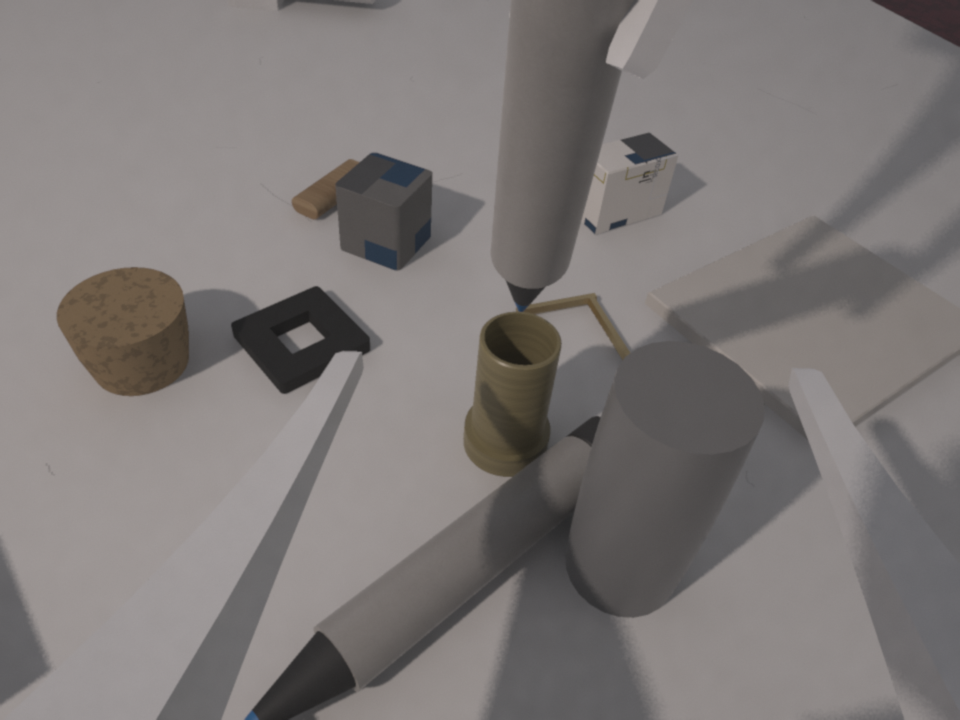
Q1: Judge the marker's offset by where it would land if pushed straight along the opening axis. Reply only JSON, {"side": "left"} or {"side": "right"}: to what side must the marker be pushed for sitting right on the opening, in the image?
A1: {"side": "right"}
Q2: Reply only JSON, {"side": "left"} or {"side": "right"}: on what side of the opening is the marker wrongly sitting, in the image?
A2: {"side": "left"}
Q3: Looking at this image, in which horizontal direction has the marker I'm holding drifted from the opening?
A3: To the left.
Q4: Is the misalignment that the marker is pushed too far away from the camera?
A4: No
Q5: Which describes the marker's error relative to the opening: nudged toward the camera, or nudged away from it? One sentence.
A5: It's nudged toward the camera.
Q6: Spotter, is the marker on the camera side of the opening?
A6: Yes
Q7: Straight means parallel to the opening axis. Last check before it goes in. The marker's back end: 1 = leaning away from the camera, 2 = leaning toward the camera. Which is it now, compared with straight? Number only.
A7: 2
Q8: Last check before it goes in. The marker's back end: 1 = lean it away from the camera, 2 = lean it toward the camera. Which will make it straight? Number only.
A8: 1
